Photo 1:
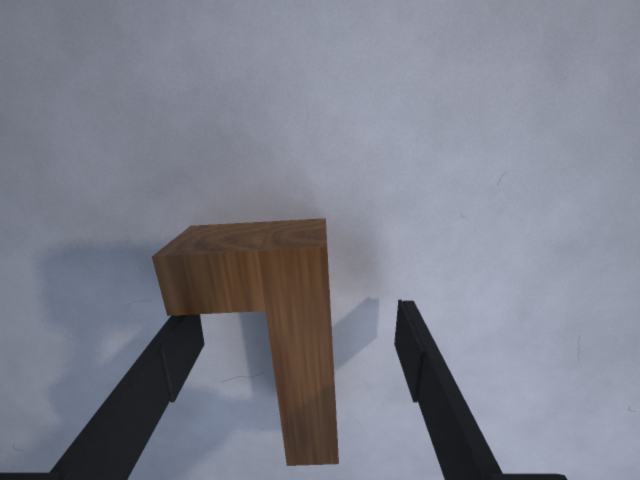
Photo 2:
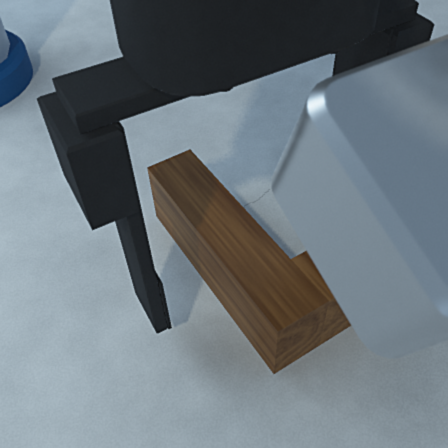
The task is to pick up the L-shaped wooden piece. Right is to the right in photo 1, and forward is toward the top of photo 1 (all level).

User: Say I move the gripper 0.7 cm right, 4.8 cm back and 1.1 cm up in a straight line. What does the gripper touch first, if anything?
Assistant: Nothing
